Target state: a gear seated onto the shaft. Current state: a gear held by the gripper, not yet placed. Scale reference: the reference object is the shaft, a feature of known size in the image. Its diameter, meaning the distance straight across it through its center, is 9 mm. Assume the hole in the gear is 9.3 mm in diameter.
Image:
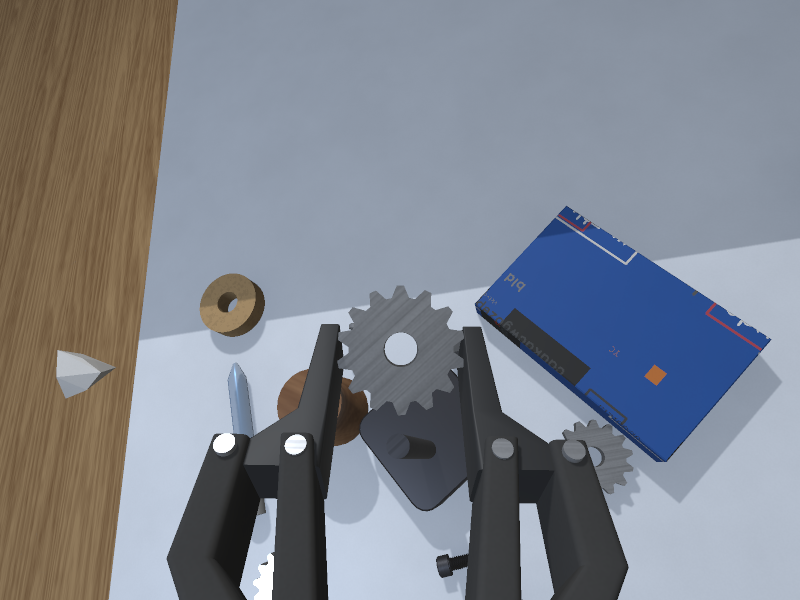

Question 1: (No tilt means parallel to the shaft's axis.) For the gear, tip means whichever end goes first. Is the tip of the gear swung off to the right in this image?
No.
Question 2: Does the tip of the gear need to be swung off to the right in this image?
Yes.
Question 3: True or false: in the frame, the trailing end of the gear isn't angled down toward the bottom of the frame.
False
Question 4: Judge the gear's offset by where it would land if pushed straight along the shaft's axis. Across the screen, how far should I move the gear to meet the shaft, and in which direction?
12.5 mm to the left
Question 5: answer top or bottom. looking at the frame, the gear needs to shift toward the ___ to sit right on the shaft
bottom
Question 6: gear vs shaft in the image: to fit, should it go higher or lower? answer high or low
low
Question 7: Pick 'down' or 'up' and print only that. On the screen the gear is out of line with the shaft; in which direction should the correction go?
down
